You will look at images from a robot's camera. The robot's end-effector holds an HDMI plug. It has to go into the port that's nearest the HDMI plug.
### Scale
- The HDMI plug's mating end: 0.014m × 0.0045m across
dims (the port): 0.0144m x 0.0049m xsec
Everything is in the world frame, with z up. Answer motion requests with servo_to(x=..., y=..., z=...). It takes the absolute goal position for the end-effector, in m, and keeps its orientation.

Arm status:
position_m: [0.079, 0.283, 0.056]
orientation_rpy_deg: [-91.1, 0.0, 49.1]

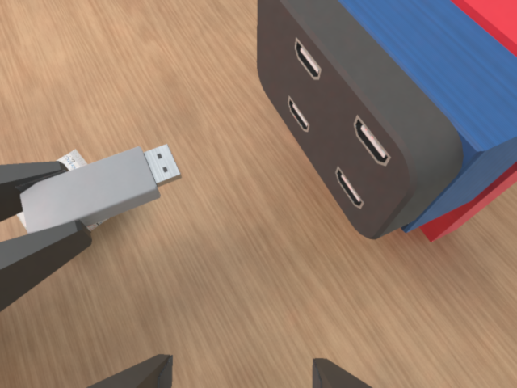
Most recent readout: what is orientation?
[-91.1, 0.0, 49.1]
